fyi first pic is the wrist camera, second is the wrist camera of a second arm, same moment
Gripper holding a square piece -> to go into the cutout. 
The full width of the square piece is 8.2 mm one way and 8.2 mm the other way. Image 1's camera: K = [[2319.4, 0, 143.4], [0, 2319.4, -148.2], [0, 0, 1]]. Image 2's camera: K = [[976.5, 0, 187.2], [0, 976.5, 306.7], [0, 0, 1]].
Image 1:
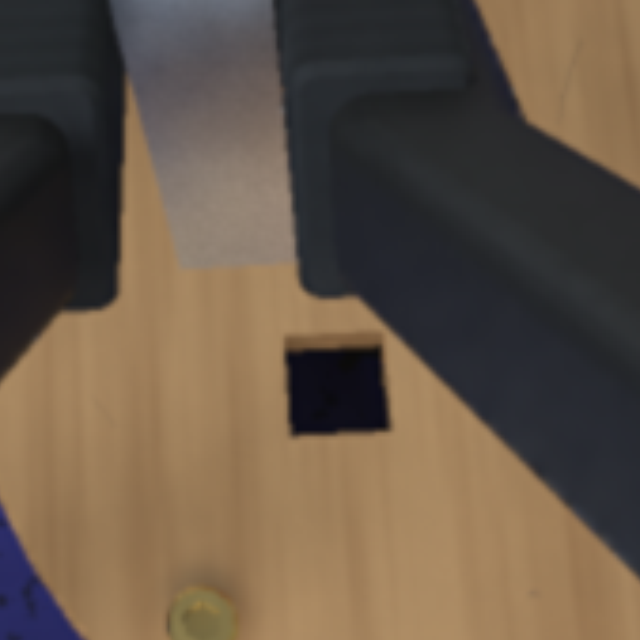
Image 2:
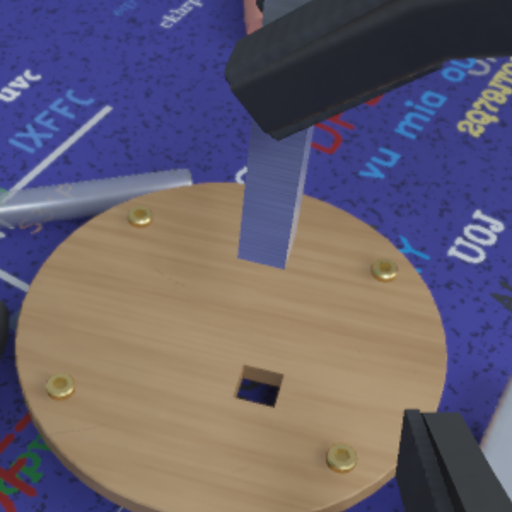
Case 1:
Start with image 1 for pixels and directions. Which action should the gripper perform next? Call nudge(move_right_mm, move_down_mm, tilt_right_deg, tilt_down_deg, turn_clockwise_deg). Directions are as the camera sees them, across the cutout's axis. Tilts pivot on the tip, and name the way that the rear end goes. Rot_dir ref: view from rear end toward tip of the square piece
nudge(7.9, -0.3, 1, -2, 0)
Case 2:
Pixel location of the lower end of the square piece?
(235, 209)
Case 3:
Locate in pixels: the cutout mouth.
(337, 383)
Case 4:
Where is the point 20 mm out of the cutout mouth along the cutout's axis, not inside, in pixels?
(340, 323)
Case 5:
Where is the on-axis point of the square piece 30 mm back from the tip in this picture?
(210, 65)
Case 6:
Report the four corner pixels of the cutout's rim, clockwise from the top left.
(283, 336), (383, 330), (392, 431), (289, 436)
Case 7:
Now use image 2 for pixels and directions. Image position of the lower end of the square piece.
(266, 246)
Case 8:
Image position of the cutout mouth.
(258, 385)
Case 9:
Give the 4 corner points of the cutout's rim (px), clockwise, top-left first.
(243, 364), (284, 374), (274, 407), (232, 397)
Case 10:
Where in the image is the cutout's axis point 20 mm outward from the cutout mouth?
(265, 327)
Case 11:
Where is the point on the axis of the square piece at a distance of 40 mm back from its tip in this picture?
(293, 53)
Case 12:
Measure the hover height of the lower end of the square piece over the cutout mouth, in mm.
51.4 mm
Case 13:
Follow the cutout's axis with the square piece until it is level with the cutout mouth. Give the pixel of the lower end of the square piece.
(249, 415)
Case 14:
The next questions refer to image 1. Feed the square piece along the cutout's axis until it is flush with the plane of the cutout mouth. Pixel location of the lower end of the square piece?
(250, 388)
